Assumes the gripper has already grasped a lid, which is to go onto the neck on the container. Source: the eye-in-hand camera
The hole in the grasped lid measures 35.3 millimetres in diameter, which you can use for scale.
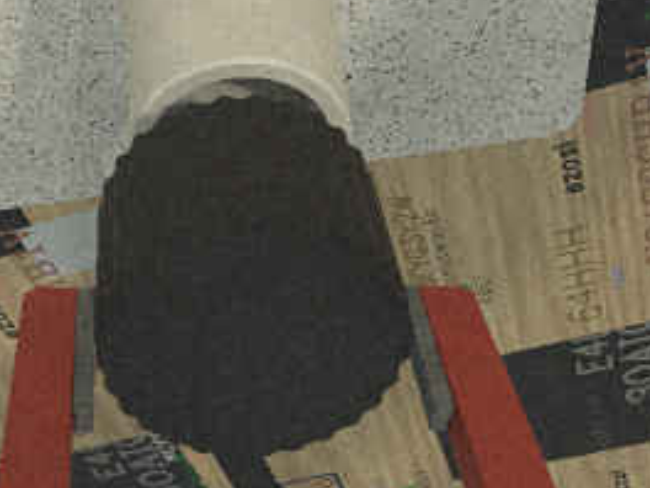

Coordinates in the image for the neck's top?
(239, 150)
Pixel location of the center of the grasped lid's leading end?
(236, 219)
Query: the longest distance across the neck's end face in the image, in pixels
215 px
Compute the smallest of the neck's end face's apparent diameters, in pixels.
160 px
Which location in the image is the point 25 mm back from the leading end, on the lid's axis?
(250, 329)
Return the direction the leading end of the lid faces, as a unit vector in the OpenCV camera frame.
[0.00, -0.64, 0.77]
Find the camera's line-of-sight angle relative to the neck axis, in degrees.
42.5 degrees
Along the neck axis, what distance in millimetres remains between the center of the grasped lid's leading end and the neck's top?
13.7 mm
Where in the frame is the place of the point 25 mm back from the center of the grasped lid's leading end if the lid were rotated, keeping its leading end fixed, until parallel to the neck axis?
(247, 356)
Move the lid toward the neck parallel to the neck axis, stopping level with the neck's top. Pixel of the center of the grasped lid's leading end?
(231, 154)
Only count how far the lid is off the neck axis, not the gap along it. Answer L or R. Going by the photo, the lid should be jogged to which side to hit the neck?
R
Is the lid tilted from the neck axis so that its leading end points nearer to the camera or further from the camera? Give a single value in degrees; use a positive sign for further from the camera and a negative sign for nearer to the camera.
11.1
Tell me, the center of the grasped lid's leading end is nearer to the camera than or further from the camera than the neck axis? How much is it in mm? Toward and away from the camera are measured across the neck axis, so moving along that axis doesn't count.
Further, 0.7 mm
